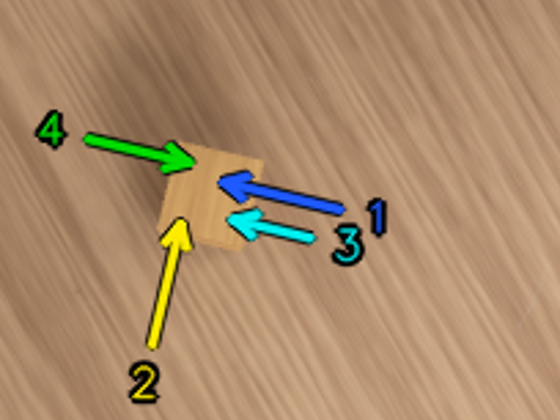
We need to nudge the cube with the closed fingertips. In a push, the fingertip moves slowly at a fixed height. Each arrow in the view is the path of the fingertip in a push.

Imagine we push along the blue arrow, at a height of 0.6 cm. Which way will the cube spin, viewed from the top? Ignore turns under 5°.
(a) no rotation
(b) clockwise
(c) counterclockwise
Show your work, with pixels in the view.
The push goes from (340, 209) to (223, 182).
In the view, it goes mostly left.
The center of mass is at (209, 198).
The push's line passes above the center of mass.
Pushing left, above the center of mass, turns it counterclockwise.
Answer: c
